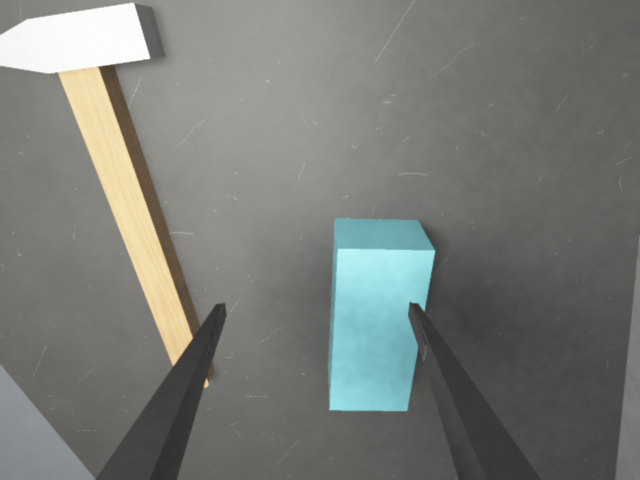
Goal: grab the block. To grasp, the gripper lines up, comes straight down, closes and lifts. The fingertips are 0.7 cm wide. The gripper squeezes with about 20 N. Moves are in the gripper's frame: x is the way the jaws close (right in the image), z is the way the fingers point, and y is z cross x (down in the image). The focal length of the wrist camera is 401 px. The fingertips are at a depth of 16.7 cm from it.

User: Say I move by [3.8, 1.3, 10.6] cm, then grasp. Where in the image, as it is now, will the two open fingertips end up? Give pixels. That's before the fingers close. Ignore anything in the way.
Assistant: [317, 230] and [431, 229]

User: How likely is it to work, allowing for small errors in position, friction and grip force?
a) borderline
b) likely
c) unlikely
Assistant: b
